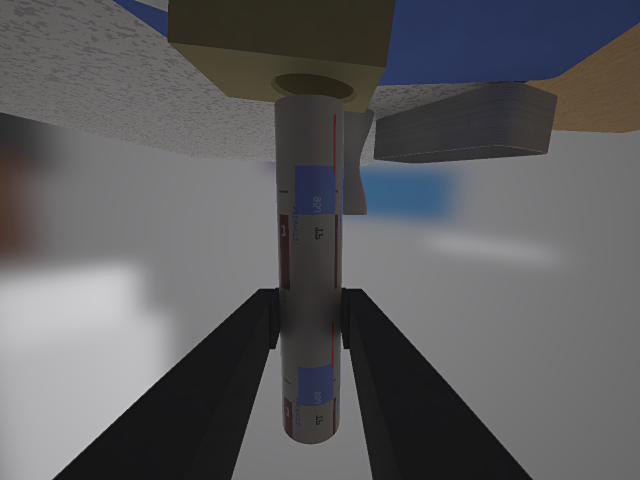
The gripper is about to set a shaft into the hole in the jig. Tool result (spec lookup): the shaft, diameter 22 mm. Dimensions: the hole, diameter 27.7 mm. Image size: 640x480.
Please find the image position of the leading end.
(309, 105)
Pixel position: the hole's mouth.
(314, 91)
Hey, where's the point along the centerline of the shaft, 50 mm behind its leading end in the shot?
(310, 259)
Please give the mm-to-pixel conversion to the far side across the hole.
0.9
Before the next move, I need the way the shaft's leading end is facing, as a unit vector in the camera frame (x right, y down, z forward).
[0.00, -0.98, -0.17]
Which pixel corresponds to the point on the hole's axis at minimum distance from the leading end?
(311, 115)
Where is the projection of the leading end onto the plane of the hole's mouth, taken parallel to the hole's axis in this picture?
(312, 78)
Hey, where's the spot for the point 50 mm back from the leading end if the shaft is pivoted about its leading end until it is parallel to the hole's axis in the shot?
(293, 258)
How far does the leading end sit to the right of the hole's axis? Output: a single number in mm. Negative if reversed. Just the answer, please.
-1
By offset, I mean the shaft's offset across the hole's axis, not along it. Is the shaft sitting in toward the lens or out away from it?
in
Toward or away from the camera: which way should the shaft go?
Away from the camera
